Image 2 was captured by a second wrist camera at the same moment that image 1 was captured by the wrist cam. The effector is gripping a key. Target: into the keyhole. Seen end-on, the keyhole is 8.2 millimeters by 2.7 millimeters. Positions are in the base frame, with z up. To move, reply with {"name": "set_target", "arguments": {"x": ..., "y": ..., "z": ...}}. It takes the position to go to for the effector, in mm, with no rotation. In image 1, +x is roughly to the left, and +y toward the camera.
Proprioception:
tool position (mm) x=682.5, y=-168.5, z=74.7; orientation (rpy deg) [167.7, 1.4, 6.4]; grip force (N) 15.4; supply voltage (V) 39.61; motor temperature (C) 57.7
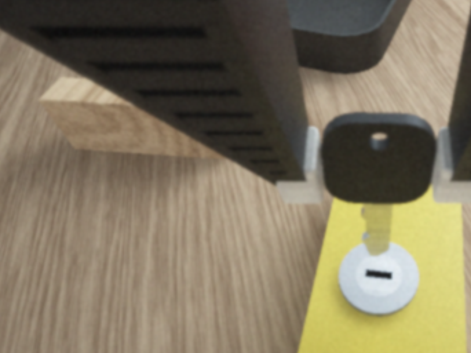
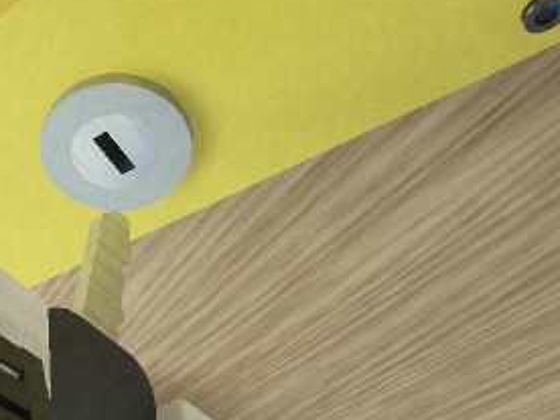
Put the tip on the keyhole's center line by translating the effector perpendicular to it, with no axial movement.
{"name": "set_target", "arguments": {"x": 680.9, "y": -169.5, "z": 74.7}}
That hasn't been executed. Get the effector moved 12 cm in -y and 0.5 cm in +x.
{"name": "set_target", "arguments": {"x": 687.5, "y": -288.5, "z": 74.7}}
